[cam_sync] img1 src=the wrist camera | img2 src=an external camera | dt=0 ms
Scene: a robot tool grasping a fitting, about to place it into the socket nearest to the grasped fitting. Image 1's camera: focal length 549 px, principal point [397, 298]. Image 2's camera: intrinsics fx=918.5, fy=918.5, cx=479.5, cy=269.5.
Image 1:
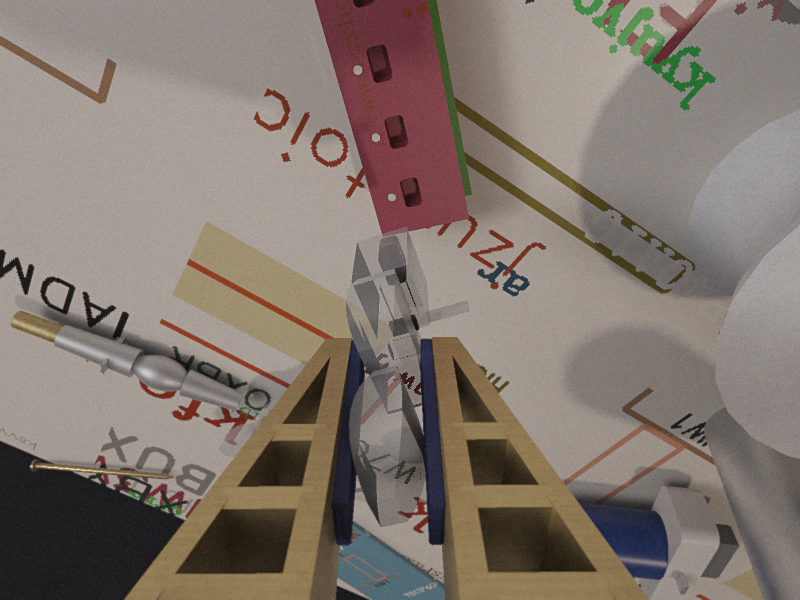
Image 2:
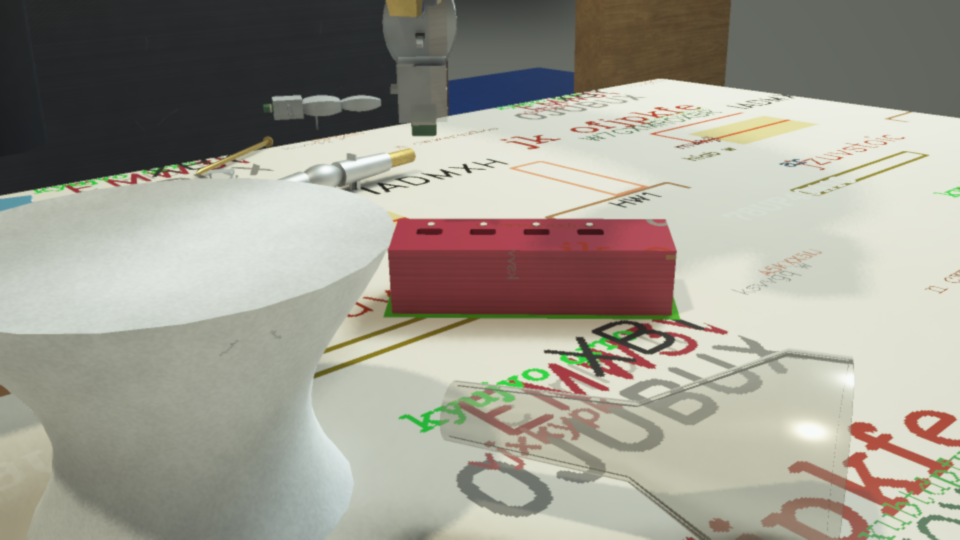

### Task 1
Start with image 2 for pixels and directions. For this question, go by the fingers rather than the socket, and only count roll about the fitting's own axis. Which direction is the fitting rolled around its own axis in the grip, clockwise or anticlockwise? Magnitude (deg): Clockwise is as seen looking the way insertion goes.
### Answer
18.1° anticlockwise
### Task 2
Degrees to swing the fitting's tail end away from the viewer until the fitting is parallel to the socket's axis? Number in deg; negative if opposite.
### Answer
+1.5
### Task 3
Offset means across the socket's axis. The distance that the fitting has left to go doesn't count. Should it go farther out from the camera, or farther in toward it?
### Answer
Farther in toward the camera, 4.1 mm.
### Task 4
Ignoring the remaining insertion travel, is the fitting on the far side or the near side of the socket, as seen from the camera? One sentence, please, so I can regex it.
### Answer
It is on the far side.
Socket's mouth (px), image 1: [411, 192]
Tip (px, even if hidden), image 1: [392, 250]
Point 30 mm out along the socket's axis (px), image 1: [410, 247]
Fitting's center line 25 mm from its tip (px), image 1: [391, 316]
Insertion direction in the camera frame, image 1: [0.02, -0.55, 0.84]
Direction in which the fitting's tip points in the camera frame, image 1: [0.00, -0.53, 0.85]
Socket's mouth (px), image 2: [429, 231]
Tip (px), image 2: [424, 134]
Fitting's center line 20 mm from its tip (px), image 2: [421, 64]
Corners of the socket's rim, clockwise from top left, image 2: [417, 228], [443, 228], [441, 234], [415, 234]
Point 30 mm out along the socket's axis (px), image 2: [424, 133]
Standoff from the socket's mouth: 2.84 cm
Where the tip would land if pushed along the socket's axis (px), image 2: [428, 226]
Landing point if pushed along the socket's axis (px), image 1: [396, 198]
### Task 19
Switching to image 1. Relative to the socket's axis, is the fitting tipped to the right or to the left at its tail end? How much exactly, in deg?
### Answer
1.2° right
